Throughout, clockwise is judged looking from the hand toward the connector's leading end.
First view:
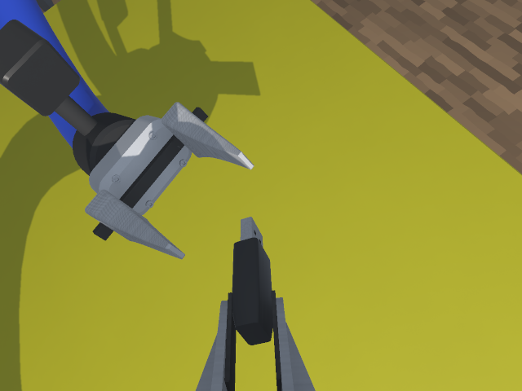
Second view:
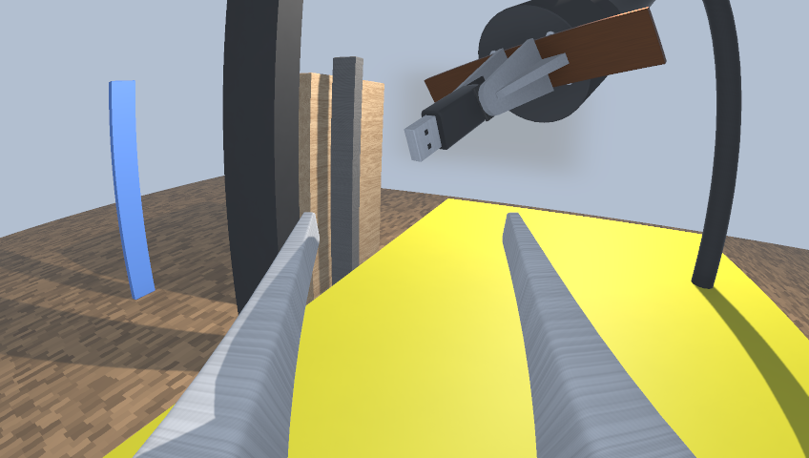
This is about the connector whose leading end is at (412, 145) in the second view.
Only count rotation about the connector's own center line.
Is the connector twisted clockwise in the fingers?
no
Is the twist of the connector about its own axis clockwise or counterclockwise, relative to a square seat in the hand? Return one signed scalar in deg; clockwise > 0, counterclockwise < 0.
-18
